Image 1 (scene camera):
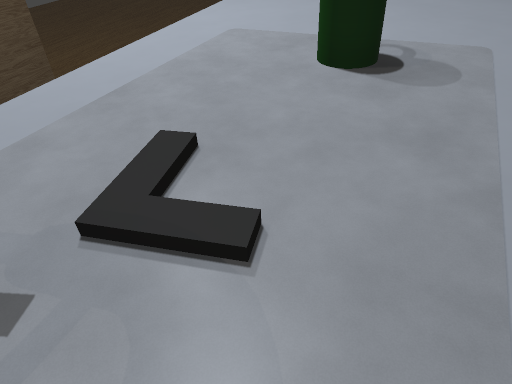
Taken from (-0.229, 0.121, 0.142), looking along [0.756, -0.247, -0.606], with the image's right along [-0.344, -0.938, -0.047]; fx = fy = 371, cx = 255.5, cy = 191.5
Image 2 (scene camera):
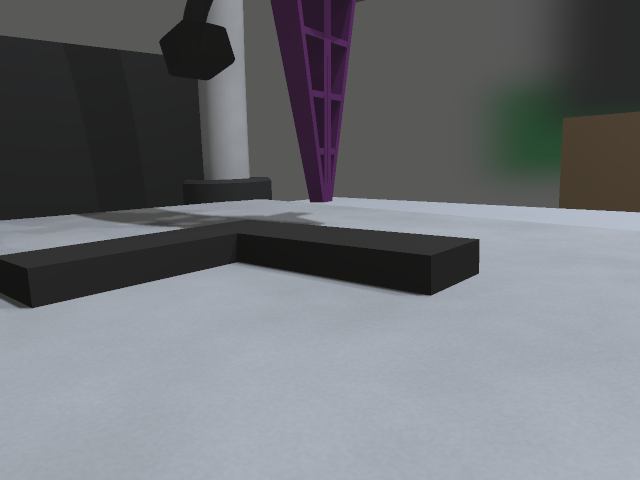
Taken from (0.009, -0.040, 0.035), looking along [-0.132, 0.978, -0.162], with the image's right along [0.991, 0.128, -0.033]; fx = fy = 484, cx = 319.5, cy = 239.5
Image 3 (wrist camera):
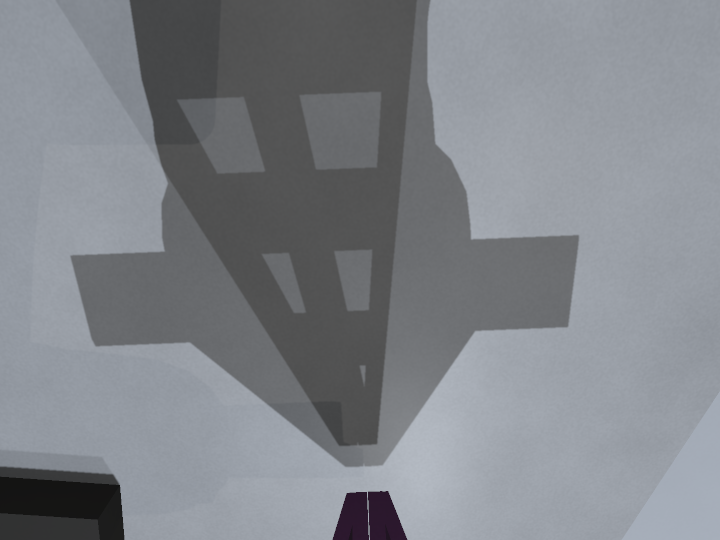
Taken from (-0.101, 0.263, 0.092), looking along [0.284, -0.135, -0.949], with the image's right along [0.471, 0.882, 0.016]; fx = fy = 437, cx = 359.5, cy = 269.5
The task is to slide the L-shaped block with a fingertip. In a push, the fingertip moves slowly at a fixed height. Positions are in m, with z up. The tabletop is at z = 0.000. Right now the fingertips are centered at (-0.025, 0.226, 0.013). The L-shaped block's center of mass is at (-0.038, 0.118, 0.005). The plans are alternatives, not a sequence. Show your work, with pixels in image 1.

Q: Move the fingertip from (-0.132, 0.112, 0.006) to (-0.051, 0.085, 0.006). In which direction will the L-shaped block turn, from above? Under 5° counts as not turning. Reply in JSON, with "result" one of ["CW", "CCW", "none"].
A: Center of mass: (163, 194)
Path: (210, 313) to (219, 192)
Looking along the push, its line passes 0.035 m right of the center of mass.
Pushing on the right turns it counterclockwise.
Answer: {"result": "CCW"}

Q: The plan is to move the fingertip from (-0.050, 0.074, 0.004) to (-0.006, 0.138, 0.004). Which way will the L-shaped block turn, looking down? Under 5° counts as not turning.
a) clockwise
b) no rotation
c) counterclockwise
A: Center of mass: (163, 194)
Path: (237, 188) to (125, 175)
Looking along the push, its line passes 0.015 m right of the center of mass.
Pushing on the right turns it counterclockwise.
Answer: c
